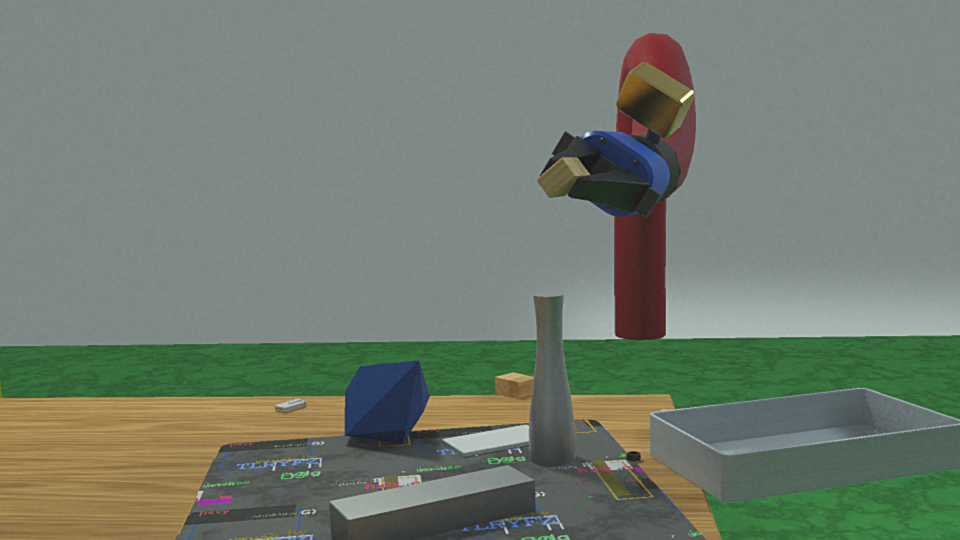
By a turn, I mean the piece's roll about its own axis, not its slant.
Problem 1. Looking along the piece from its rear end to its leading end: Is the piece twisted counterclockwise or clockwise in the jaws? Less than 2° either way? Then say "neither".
Counterclockwise
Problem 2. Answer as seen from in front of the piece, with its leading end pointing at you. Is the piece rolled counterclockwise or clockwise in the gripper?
Clockwise
